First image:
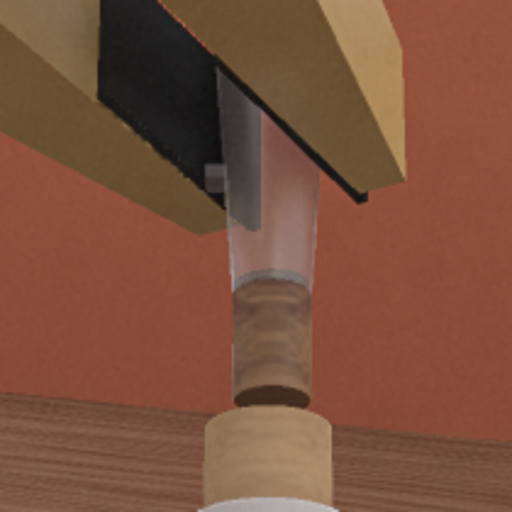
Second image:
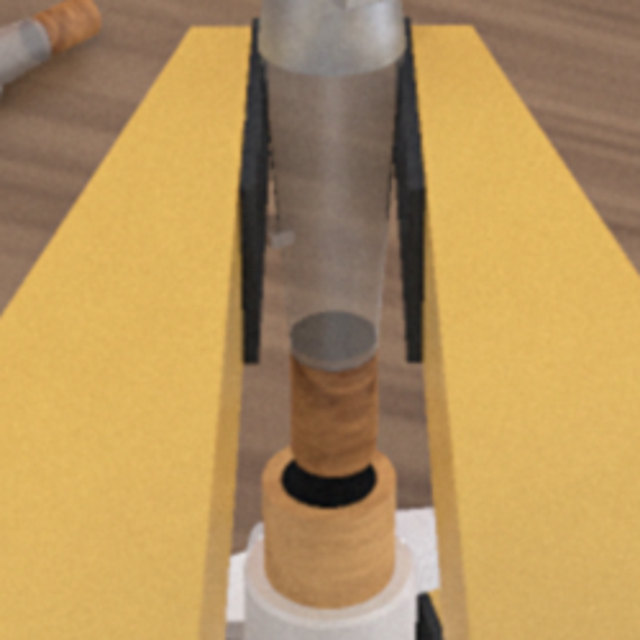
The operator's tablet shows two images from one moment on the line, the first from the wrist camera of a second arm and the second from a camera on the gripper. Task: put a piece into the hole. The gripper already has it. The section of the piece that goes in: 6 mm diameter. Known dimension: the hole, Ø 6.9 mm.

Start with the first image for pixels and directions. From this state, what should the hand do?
It's lined up and straight, so slide it straight in.
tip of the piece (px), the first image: (272, 400)
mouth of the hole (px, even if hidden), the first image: (268, 430)
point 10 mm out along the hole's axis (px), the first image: (268, 309)
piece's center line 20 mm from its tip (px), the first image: (272, 166)
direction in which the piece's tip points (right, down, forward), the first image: [0.00, 0.93, -0.37]
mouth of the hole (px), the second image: (329, 478)
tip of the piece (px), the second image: (333, 450)
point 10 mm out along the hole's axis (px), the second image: (328, 357)
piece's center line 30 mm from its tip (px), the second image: (332, 64)
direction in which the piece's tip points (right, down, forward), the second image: [0.00, 0.93, 0.36]
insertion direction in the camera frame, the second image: [0.00, 0.93, 0.36]
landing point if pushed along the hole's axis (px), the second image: (334, 478)
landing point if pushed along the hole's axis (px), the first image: (272, 429)
